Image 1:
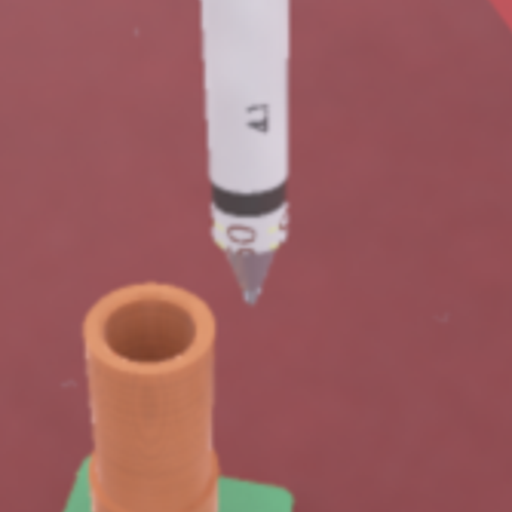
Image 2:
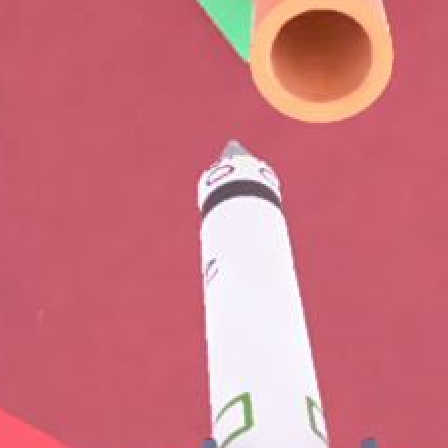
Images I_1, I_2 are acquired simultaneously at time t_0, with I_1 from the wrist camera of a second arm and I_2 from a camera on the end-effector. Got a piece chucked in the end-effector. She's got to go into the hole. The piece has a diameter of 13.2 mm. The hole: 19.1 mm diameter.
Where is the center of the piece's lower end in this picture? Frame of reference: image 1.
(251, 302)

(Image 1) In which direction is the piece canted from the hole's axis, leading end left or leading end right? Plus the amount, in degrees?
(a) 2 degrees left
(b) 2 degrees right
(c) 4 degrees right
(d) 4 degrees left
c

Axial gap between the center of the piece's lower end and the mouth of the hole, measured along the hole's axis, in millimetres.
9.7 mm

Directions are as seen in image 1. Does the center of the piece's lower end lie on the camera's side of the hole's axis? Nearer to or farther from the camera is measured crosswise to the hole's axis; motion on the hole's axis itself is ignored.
Yes

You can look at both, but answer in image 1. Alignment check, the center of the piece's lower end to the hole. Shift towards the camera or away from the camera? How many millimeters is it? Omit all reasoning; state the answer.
Away, 3.0 mm

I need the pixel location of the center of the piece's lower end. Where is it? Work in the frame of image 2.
(232, 142)

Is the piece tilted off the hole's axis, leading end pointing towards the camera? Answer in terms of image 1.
Yes

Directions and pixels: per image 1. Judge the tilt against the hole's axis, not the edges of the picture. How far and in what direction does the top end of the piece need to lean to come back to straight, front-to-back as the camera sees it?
4° toward the camera

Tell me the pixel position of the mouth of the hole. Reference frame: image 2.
(321, 59)

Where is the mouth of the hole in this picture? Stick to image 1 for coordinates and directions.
(149, 326)

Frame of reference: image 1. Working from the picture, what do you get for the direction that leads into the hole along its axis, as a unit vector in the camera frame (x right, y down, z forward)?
[0.01, 0.75, 0.66]

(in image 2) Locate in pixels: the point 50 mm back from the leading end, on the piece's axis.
(255, 325)

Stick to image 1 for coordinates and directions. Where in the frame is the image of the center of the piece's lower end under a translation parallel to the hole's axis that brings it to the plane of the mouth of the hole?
(249, 339)

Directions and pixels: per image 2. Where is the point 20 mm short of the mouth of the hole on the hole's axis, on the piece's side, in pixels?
(326, 109)

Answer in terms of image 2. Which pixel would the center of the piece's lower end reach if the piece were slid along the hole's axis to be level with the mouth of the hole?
(234, 117)

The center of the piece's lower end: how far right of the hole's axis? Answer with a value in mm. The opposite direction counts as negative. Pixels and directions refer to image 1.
19.9

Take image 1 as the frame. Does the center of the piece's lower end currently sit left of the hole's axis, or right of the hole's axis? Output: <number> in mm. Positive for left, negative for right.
-19.9
